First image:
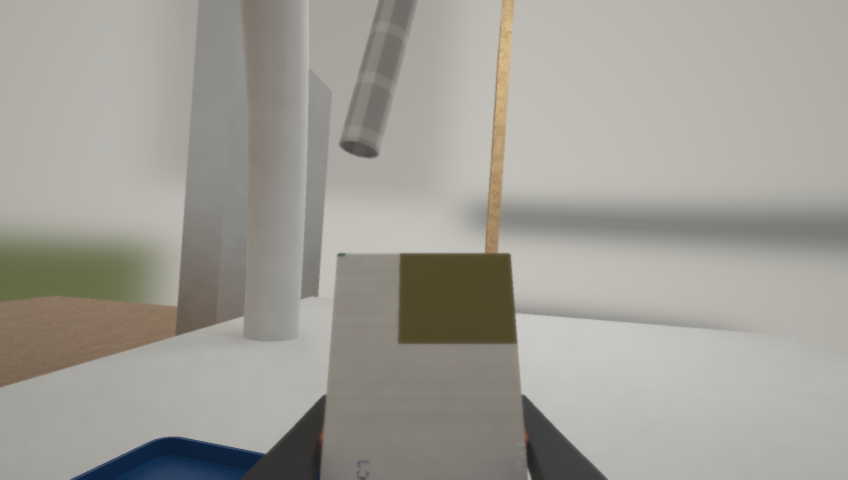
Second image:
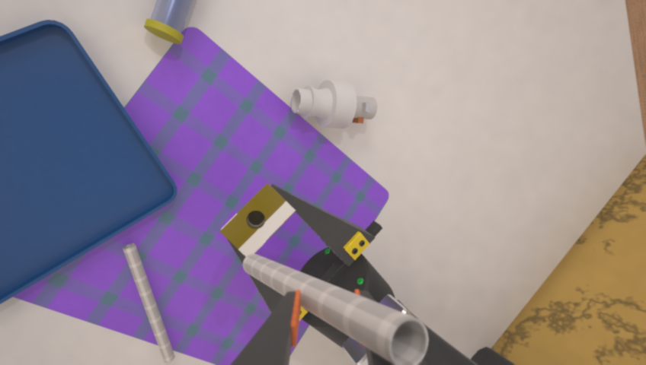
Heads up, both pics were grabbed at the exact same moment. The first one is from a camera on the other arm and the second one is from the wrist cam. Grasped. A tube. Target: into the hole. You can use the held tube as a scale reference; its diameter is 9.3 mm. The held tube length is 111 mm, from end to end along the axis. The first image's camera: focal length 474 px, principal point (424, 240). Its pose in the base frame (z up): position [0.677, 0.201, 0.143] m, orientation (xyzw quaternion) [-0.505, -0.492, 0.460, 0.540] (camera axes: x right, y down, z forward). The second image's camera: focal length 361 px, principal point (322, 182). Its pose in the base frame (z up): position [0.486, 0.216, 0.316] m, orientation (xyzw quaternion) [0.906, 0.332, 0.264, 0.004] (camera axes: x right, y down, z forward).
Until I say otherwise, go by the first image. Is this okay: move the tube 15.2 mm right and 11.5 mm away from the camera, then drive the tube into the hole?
Not yet. Tilt the tube's rear end 11° left and 11° away from the camera, pivoting on its tip. Then make that move, and guide it straight in.
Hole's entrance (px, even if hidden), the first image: (421, 271)
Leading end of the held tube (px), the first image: (358, 149)
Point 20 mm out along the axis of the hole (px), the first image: (421, 194)
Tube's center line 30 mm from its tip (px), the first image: (389, 35)
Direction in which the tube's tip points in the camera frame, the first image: [-0.21, 0.95, -0.21]
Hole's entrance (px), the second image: (255, 219)
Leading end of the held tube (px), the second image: (252, 263)
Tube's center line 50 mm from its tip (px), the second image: (291, 283)
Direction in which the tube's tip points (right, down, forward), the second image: [-0.44, 0.07, 0.90]
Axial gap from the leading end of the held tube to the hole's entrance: 24.9 mm
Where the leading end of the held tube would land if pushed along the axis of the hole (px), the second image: (253, 255)
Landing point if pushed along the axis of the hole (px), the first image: (352, 251)

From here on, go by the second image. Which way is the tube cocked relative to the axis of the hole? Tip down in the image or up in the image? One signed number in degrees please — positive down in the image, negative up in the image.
2

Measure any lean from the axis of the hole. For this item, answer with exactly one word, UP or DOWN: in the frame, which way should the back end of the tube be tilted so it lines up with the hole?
DOWN
